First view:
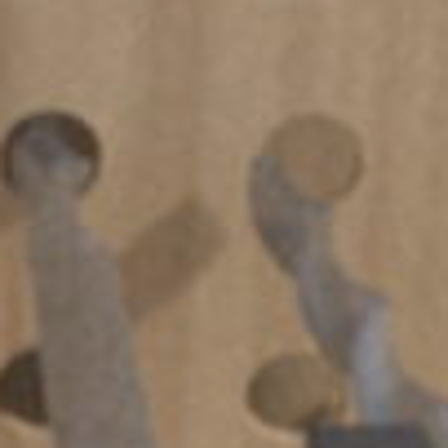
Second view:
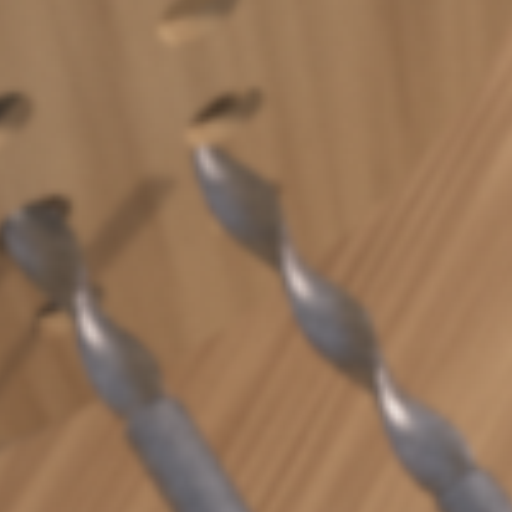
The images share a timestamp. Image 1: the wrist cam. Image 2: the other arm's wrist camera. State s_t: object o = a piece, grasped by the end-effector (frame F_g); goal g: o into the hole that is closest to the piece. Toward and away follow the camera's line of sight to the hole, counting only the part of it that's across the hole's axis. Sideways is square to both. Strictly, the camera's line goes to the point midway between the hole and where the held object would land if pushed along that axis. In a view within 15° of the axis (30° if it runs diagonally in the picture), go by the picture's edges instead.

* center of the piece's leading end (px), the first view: x=273, y=184
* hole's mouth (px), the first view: x=311, y=162
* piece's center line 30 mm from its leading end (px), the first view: x=385, y=376
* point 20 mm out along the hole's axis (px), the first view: x=368, y=276
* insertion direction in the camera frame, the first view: [0.04, -0.25, 0.97]
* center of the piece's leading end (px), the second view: x=208, y=156
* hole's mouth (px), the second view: x=225, y=116
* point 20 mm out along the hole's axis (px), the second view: x=341, y=287
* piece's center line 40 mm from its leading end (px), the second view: x=471, y=501
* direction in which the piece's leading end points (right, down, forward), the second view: [-0.61, -0.71, 0.35]
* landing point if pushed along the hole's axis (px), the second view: x=196, y=137
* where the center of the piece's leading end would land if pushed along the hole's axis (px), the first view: x=268, y=172
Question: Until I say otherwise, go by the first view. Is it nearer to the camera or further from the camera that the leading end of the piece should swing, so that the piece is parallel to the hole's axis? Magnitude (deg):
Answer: further, 1.6°
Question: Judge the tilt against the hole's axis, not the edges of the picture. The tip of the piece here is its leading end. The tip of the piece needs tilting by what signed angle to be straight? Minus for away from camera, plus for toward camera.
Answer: -1.6°
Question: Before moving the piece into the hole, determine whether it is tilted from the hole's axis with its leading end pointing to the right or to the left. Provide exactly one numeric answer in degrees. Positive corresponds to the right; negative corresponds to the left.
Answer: -2.8
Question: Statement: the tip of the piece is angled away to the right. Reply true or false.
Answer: false
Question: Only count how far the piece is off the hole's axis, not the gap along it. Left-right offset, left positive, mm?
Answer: 3.2 mm
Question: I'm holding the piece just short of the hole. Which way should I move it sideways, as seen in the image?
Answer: Right.
